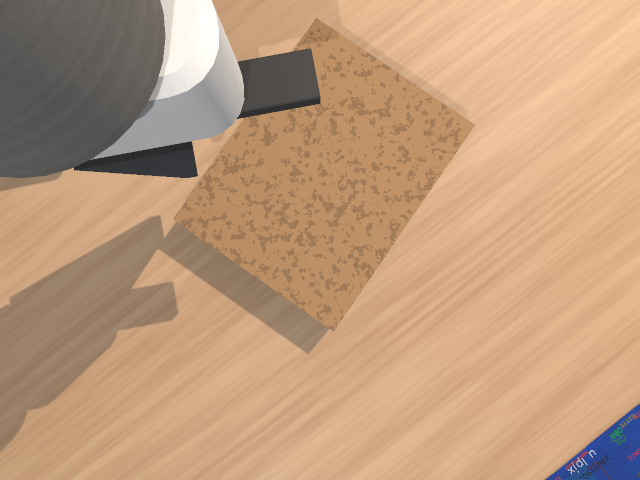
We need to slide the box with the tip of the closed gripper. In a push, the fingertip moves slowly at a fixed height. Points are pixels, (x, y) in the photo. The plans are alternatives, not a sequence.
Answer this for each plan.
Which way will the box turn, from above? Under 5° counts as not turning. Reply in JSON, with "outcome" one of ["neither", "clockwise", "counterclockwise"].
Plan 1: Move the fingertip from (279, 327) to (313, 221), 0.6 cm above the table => {"outcome": "neither"}
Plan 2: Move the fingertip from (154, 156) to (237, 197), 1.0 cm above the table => {"outcome": "counterclockwise"}
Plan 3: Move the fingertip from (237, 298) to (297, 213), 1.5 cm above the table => {"outcome": "neither"}
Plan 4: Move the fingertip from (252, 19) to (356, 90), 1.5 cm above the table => {"outcome": "clockwise"}
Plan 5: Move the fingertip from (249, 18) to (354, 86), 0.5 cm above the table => {"outcome": "clockwise"}
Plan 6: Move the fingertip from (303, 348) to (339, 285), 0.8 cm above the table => {"outcome": "counterclockwise"}
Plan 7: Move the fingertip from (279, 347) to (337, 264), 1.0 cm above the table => {"outcome": "counterclockwise"}
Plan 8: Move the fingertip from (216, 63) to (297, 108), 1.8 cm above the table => {"outcome": "clockwise"}
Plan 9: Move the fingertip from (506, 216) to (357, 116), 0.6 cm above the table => {"outcome": "counterclockwise"}
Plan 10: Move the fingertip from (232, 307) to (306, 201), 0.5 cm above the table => {"outcome": "neither"}
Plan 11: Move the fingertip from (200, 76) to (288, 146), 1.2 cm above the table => {"outcome": "neither"}
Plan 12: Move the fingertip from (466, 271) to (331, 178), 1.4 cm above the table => {"outcome": "neither"}
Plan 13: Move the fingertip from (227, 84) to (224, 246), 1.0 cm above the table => {"outcome": "counterclockwise"}
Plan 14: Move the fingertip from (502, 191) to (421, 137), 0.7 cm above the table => {"outcome": "counterclockwise"}
